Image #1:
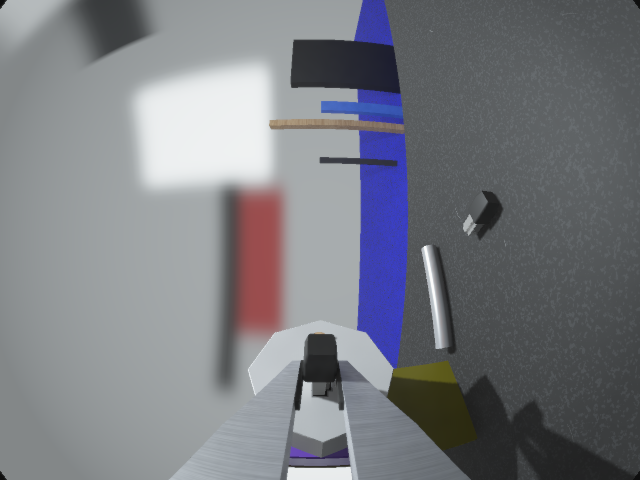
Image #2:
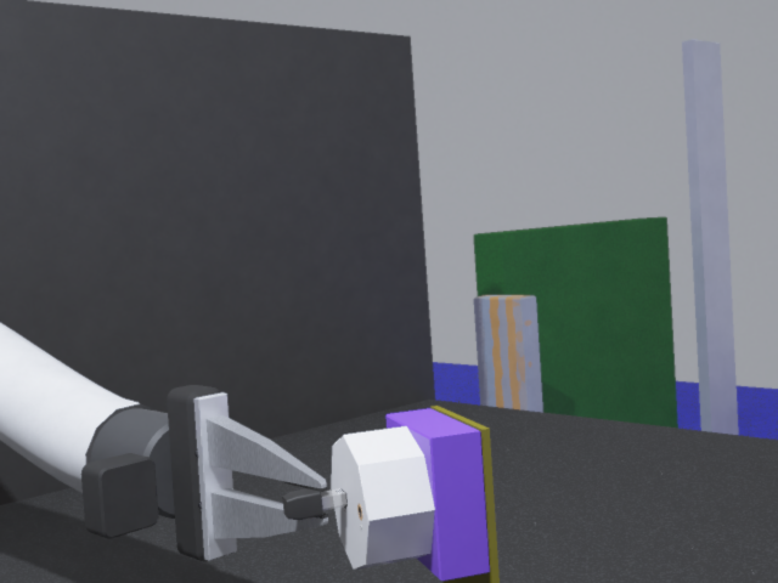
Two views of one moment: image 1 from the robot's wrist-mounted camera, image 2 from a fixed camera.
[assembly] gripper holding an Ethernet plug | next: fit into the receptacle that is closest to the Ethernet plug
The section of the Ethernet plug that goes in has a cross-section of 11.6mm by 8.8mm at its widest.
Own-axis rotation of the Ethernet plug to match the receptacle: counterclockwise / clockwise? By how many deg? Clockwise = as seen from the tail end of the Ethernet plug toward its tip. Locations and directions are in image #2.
counterclockwise, 1°

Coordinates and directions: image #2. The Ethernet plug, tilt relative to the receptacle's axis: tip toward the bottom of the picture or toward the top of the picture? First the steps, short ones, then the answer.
Tip at (343, 496)
30 mm back along its center line: (294, 505)
If it were straight, that would be at (293, 503)
The difference has a component of 2.0 px toward the bottom of the picture
At about 1.76 px/mm, that's 2.0 / 1.76 = 1.1 mm
Its tail end leans asin(1.1 / 30) = 2° that way, so its tip points toward the top of the picture
=> up

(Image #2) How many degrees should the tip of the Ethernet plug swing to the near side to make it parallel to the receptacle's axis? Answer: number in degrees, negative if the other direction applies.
1
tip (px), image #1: (317, 385)
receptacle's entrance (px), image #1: (319, 385)
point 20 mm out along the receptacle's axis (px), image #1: (320, 366)
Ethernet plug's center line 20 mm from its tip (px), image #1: (319, 364)
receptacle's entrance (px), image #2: (344, 497)
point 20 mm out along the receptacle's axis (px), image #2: (311, 502)
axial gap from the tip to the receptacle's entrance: 0.4 mm
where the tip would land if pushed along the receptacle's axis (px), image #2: (344, 496)
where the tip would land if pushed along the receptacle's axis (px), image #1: (317, 385)

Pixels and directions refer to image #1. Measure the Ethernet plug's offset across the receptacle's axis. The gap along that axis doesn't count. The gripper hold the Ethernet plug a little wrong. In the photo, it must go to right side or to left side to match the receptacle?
Right side

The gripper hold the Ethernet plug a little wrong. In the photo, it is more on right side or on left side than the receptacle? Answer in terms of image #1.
Left side

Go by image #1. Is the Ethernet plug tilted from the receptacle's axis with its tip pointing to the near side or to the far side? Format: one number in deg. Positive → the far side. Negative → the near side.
-1
